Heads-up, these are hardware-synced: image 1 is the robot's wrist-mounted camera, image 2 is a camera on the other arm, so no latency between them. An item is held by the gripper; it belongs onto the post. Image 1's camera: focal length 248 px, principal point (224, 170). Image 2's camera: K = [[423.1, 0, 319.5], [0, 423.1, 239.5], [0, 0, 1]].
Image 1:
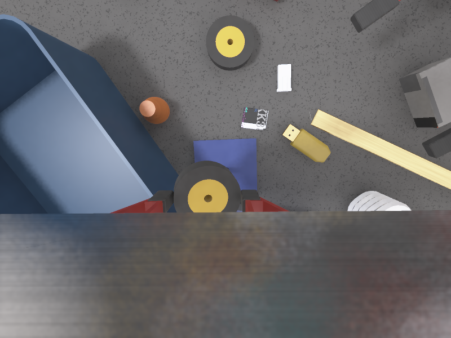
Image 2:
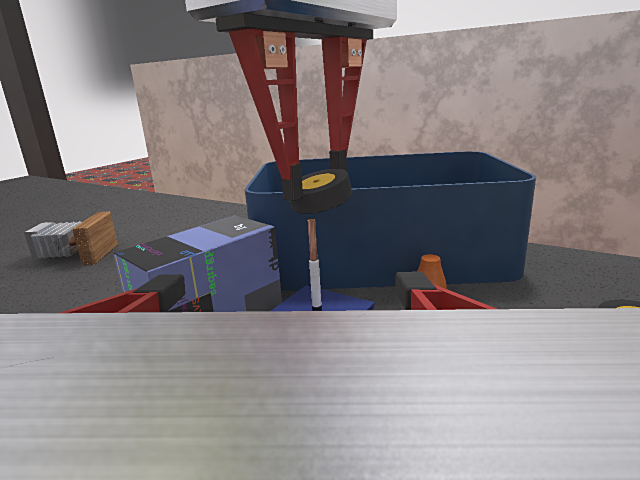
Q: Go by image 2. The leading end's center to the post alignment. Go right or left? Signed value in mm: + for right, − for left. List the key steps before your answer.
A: Leading end at (321, 200), post at (311, 219)
Gap along the axis ≈ 9.9 mm
Pushed straight on, it lands at (322, 214)
Its miss has a component of 11.5 px right
Scale that way ≈ 1.53 px/mm
Offset = 11.5 / 1.53 = 7.5 mm
Answer: -7.5
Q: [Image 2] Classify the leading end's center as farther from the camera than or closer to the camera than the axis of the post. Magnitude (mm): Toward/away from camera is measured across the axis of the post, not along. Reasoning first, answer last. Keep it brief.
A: Image 2: leading end at (321, 200), post at (311, 219)
Image 1: leading end at (205, 190), post at (224, 187)
Let g be the gap along the axis, d the offset away from image 2's camera, and s the offset to the right in image 2
s ≈ 7.5 mm
In image 2 it looks 12.4 mm out along the axis: 0.95 g + 0.31 d = 12.4
In image 1 it looks -12.4 mm across the axis (right is positive): -0.77 d - 0.64 s = -12.4
Solving: g = 9.8 mm, d = 9.9 mm
Answer: 9.9 mm farther
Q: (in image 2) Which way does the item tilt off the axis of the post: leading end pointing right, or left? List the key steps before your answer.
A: Leading end at (321, 200)
10 mm back along its center line: (317, 186)
If it were straight, that would be at (321, 185)
The difference has a component of 3.2 px left
At about 1.55 px/mm, that's 3.2 / 1.55 = 2.1 mm
Its rear end leans asin(2.1 / 10) = 12° that way, so its leading end points right
Answer: Right
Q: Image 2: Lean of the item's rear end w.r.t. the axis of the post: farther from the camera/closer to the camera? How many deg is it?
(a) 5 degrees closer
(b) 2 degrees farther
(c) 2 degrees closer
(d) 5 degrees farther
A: a
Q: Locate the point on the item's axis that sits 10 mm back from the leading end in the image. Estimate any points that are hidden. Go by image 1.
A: (207, 196)
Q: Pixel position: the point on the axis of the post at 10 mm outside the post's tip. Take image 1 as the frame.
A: (224, 191)
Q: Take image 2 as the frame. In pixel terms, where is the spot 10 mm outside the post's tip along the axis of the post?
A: (310, 204)
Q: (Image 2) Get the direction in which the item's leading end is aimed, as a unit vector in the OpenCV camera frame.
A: [0.26, 0.87, 0.43]
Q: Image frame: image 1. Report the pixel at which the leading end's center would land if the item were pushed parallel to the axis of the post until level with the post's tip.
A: (207, 187)
